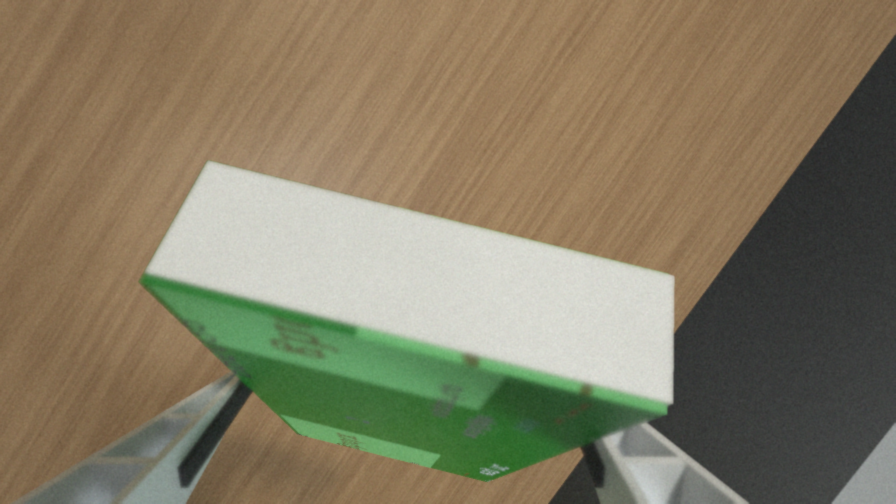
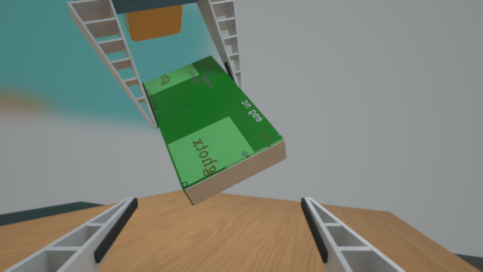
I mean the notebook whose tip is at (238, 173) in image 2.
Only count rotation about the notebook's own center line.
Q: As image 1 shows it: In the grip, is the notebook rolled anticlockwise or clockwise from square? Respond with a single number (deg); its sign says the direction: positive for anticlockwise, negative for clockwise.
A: -13

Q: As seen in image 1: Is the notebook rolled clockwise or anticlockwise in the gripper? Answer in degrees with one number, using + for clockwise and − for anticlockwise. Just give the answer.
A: 13

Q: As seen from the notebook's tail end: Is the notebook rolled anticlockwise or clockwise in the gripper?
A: clockwise
